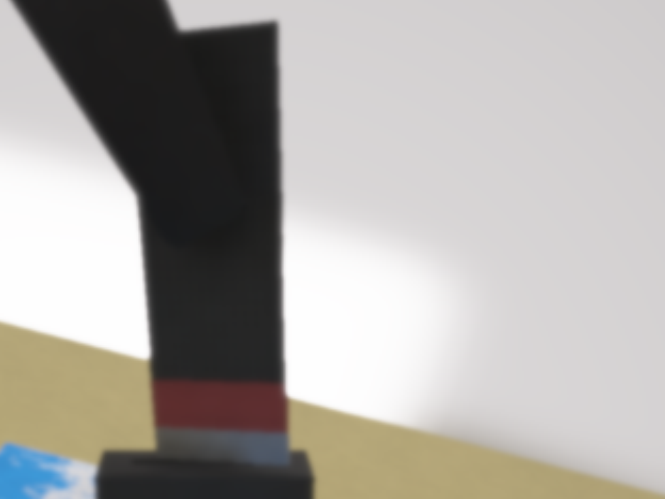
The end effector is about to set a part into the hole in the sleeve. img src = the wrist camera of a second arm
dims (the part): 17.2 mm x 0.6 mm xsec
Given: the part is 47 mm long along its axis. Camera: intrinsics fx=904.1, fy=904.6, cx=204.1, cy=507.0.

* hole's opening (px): (204, 461)
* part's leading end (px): (221, 460)
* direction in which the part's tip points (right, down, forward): [0.06, 0.92, 0.38]
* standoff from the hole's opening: 0.6 mm
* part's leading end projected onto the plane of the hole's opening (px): (221, 465)
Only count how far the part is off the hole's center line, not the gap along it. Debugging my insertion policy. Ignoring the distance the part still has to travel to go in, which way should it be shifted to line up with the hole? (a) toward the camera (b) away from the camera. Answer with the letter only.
b
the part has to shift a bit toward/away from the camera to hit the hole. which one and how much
away, 1.6 mm
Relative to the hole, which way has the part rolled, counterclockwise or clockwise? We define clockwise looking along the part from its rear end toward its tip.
clockwise
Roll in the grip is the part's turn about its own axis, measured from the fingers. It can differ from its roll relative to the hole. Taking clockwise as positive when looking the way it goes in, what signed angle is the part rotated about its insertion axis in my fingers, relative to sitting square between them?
19°
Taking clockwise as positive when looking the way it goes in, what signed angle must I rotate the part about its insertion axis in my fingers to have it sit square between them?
-19°
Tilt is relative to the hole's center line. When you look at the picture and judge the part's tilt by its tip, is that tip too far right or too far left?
The tip is too far right.
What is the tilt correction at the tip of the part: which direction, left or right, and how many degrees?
Left, 3°
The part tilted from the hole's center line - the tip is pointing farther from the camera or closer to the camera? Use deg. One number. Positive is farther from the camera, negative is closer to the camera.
0
